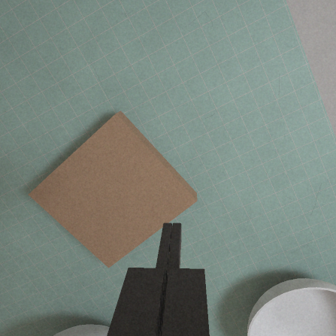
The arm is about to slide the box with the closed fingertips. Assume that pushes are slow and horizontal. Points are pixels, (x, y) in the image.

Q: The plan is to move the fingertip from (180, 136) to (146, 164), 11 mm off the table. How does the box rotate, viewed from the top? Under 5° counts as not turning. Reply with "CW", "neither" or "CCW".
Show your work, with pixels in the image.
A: In the image, it goes mostly left.
The center of mass is at (114, 193).
The push's line passes through the center of mass.
Pushing left, through the center of mass, slides it with almost no turn.
Answer: neither
